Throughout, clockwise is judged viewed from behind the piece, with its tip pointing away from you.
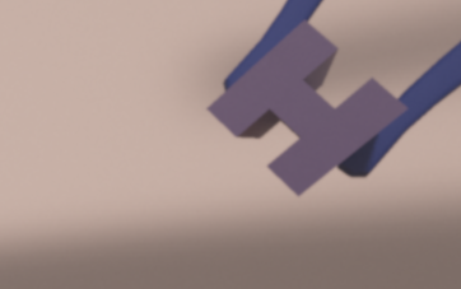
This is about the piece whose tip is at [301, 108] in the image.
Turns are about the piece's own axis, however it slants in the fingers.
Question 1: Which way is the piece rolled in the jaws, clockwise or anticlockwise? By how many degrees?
9° anticlockwise

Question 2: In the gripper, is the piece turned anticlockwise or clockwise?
Anticlockwise
